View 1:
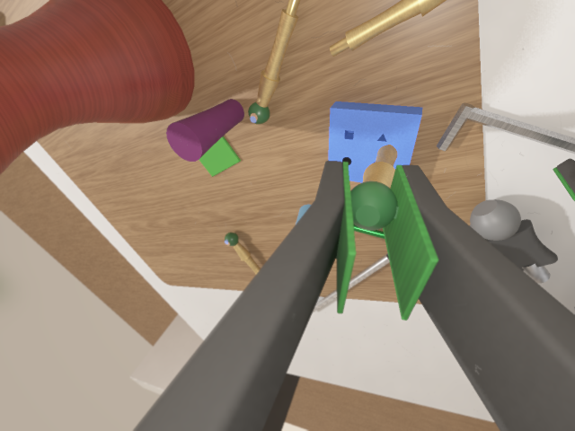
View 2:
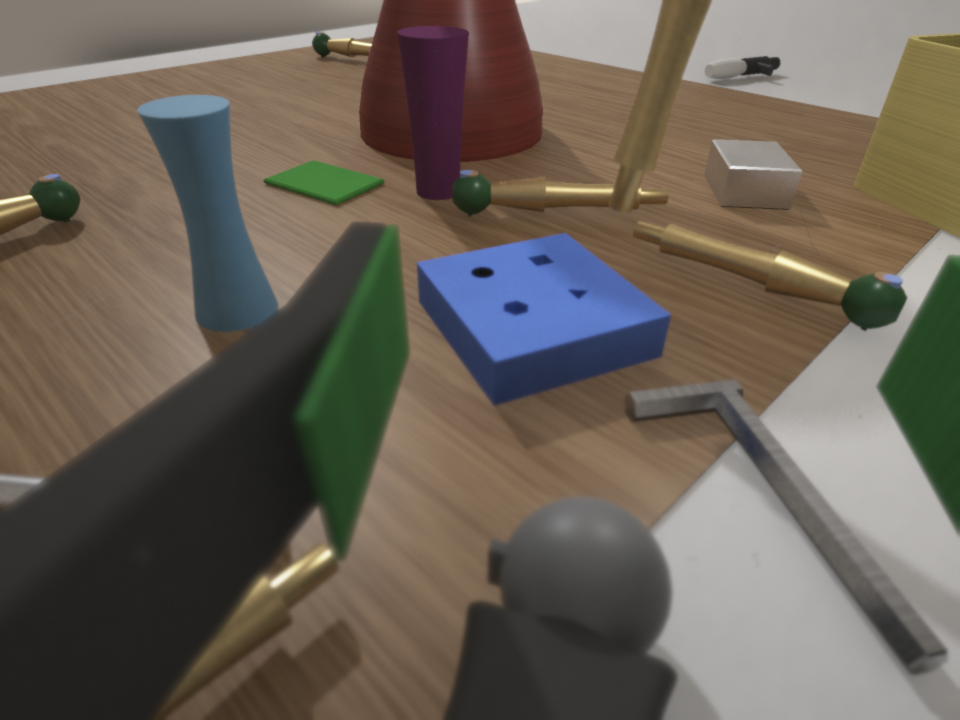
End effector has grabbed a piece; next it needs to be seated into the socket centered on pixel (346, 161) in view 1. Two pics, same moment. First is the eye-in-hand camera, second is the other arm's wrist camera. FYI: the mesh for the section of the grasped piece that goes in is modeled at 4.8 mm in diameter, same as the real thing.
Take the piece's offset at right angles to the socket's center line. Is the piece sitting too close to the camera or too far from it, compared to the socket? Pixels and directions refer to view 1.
Too close
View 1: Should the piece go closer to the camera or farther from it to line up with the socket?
Farther
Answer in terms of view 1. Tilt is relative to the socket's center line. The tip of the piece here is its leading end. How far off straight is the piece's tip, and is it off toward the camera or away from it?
11.3°, away from the camera
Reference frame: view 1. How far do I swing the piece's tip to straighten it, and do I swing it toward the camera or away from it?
11.3°, toward the camera
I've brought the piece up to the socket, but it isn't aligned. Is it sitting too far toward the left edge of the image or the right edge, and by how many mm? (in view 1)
The right edge, 17.2 mm
